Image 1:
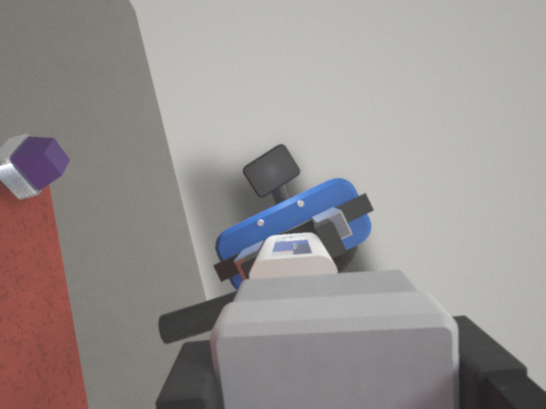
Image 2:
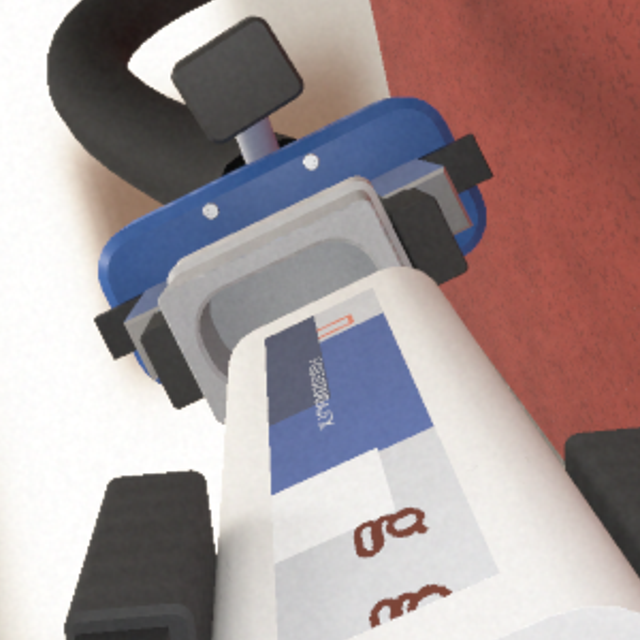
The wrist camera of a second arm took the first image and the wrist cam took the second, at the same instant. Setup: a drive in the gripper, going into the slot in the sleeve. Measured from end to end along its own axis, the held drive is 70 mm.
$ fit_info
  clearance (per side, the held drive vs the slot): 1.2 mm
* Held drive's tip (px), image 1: (293, 279)
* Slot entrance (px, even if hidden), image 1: (324, 321)
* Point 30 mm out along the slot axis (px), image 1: (318, 280)
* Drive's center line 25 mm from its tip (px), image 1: (292, 265)
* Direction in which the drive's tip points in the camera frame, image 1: [-0.05, 0.04, -1.00]
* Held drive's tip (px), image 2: (341, 350)
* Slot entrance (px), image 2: (292, 315)
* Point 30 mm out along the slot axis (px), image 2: (283, 368)
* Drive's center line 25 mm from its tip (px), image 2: (364, 436)
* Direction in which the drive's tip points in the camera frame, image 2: [0.02, -0.16, 0.99]
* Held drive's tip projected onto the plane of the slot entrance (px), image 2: (338, 294)
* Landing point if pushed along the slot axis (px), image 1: (290, 323)

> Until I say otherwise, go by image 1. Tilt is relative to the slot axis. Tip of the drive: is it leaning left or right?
Right.

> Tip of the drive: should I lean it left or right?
Left.

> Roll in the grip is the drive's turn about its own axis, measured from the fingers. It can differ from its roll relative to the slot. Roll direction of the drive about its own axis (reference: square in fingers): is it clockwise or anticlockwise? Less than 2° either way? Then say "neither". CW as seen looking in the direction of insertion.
Anticlockwise

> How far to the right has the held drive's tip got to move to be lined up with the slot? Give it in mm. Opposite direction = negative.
9.7

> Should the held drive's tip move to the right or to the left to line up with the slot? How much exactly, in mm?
9.7 mm right

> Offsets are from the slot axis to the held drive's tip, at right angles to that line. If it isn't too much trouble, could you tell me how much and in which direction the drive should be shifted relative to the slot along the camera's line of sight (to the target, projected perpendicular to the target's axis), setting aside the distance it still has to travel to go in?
0.7 mm toward the camera

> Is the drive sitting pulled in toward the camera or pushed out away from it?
Pushed out away from the camera, 0.7 mm.

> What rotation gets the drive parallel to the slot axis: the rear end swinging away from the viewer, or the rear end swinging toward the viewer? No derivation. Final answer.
Toward

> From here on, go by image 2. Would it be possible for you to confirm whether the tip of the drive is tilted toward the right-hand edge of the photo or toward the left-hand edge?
It is tilted toward the left-hand edge.

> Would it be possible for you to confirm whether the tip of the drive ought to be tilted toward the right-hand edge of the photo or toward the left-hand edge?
It ought to be tilted toward the right-hand edge.

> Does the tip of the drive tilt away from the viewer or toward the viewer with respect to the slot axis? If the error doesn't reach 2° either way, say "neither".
Toward

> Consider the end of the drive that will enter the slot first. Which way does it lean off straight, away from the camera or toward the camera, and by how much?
Toward the camera, 5°
